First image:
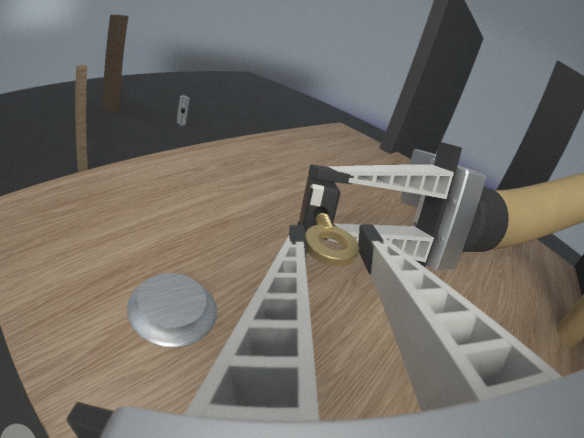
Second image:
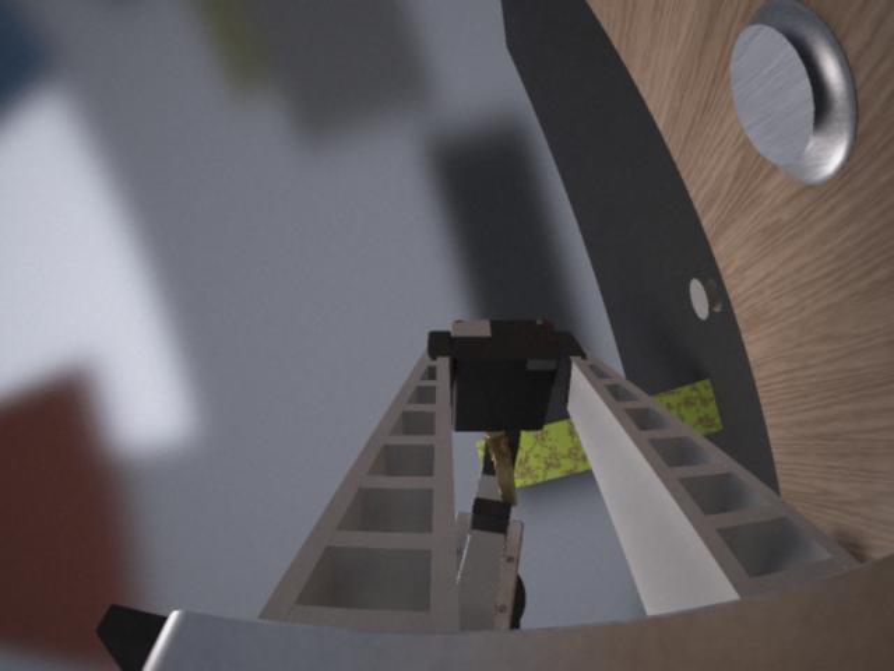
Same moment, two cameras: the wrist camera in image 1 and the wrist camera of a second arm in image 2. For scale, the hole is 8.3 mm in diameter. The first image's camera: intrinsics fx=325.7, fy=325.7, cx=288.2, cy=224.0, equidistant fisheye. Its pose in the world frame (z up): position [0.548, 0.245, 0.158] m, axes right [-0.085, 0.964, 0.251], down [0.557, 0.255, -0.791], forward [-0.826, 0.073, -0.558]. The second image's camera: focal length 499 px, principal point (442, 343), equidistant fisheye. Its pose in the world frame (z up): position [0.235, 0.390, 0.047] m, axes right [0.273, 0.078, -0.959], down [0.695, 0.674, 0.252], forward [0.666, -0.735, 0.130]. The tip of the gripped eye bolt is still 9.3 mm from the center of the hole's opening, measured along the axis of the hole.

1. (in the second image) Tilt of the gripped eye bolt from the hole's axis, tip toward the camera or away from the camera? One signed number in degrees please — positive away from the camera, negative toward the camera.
8
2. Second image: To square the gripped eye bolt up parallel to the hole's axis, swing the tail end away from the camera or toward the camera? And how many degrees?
away, 8 degrees
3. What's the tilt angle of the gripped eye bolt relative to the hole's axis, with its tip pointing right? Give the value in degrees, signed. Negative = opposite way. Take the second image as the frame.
-17
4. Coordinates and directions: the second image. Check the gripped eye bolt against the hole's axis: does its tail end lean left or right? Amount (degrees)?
right, 17 degrees
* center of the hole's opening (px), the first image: (320, 214)
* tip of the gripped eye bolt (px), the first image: (322, 218)
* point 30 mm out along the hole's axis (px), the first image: (325, 230)
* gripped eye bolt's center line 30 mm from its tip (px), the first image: (334, 251)
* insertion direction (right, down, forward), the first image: [0.01, -0.32, 0.95]
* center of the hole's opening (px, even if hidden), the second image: (496, 415)
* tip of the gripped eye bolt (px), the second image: (494, 430)
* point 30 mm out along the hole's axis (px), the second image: (490, 460)
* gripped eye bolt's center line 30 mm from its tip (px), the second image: (507, 481)
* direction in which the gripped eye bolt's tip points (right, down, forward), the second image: [-0.26, -0.83, -0.50]
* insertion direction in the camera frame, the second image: [0.00, -0.74, -0.68]
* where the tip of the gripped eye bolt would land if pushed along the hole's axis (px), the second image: (496, 415)
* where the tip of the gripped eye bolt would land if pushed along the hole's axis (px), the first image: (321, 213)
